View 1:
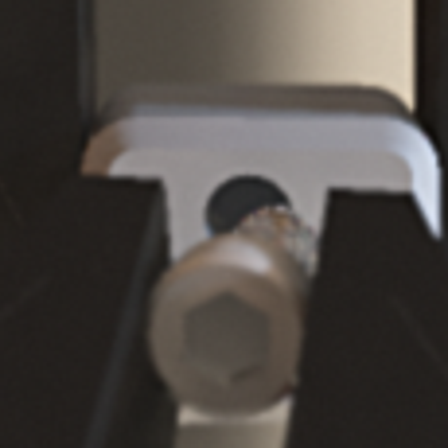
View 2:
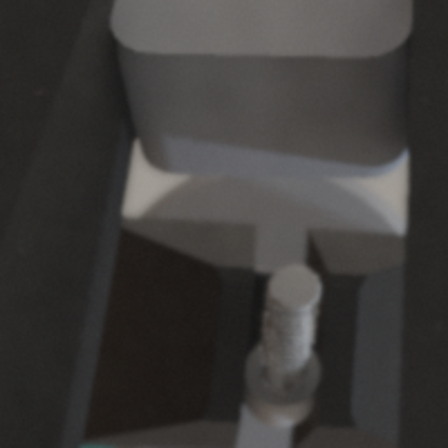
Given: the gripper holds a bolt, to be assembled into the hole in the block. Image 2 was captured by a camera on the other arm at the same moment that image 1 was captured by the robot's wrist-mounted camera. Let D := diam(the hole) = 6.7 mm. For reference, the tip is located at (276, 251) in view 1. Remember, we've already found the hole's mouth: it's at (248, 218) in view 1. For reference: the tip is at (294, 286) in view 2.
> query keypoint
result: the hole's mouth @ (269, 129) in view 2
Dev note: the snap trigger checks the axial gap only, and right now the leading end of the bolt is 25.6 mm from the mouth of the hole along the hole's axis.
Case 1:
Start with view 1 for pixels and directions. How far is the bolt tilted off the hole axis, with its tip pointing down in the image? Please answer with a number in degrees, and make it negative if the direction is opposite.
+2
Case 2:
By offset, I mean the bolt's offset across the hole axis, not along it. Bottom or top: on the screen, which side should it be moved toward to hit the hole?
bottom
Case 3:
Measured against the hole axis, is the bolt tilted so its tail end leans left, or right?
left
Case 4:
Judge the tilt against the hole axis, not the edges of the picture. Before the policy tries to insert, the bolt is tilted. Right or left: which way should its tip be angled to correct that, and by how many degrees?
Left, 7 degrees
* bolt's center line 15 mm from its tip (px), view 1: (249, 298)
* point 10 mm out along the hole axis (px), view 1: (250, 246)
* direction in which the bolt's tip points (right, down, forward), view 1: [0.00, -0.23, 0.97]
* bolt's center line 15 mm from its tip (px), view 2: (285, 353)
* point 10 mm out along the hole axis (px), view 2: (276, 185)
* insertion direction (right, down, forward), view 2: [0.03, -0.70, -0.71]
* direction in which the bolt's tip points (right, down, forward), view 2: [0.16, -0.71, -0.68]
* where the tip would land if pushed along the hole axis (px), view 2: (280, 153)
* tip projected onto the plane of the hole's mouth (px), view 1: (267, 179)
